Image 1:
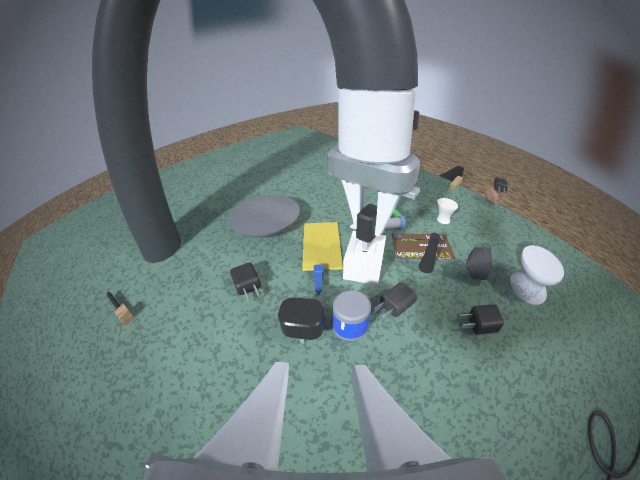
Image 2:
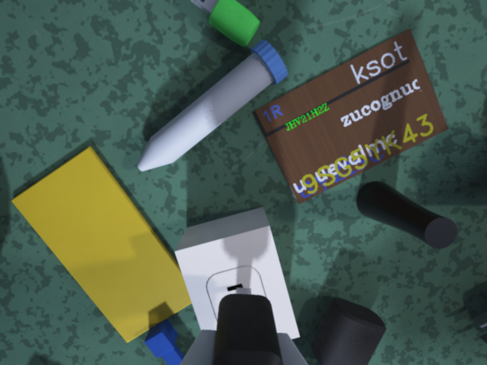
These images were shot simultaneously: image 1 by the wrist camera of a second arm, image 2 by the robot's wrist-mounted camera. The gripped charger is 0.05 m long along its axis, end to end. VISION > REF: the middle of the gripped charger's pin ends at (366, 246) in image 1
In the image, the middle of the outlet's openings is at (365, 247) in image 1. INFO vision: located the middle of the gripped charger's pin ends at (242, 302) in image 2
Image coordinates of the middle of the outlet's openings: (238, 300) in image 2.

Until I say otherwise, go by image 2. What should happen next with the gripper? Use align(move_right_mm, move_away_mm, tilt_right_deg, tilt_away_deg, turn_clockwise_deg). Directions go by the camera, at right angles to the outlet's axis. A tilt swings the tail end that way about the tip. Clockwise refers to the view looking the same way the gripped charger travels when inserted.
align(-1.7, 0.5, 0, 0, -19)
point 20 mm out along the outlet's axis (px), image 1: (366, 234)
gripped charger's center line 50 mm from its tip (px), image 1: (370, 210)
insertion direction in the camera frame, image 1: [0.03, 0.78, 0.63]
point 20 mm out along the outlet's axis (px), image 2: (239, 329)
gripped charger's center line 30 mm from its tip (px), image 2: (244, 352)
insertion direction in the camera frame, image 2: [-0.02, -0.17, 0.98]
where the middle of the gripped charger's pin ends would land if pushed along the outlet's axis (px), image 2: (242, 298)
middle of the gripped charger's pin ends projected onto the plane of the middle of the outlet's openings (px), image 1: (366, 248)

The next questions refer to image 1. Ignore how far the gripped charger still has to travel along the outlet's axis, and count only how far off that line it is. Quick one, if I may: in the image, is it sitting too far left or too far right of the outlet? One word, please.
right

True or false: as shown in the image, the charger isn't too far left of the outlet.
True
